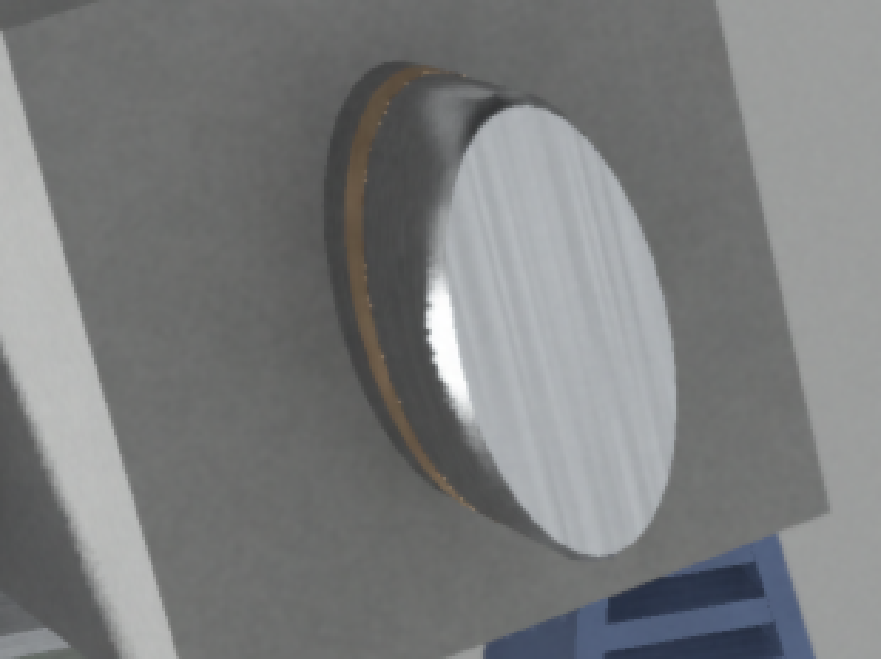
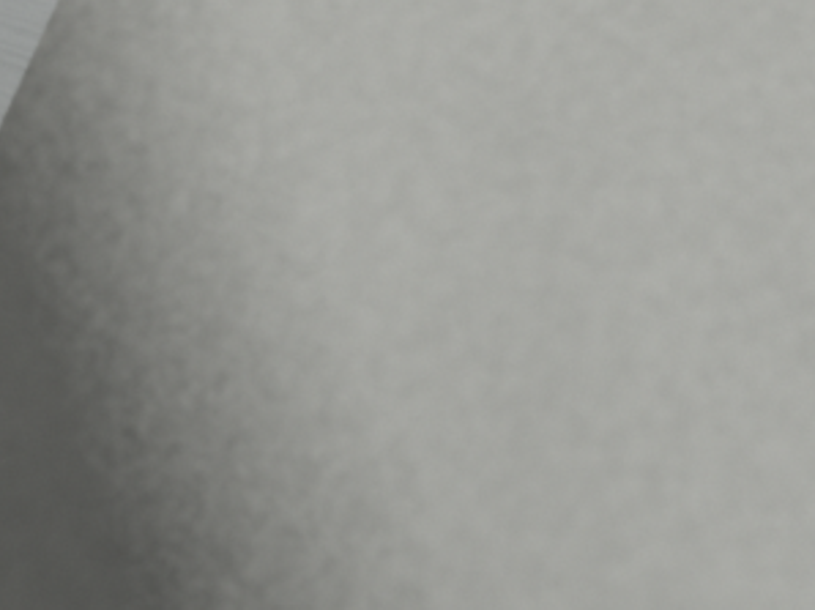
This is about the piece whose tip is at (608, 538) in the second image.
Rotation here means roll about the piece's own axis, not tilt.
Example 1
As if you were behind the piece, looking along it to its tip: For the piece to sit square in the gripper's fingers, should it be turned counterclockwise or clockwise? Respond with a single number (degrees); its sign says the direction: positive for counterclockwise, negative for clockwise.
11
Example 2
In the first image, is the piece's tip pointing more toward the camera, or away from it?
Toward
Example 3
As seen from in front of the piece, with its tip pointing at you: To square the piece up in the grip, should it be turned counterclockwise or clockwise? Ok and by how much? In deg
Clockwise, 11 degrees
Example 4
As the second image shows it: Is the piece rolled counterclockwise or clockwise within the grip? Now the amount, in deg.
Clockwise, 11 degrees
